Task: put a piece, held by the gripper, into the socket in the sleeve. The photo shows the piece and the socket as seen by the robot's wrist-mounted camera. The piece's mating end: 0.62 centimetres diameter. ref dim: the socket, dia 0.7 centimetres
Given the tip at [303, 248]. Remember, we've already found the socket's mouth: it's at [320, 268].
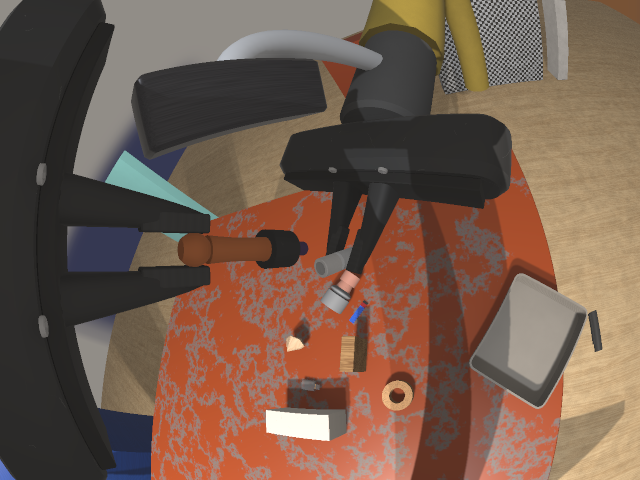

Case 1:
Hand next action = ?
Swing the piece's back end 10° toward the bottom of the picture and 12° away from the viewer, pivoting on its tip. Move the piece 11.5 mm toward the bottom of the picture and 9.0 mm away from the viewer. Then guide it straight in.
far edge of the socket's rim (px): [316, 269]
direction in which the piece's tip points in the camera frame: [0.64, 0.01, 0.77]
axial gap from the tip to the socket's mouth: 12.5 mm
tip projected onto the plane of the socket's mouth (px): [323, 242]
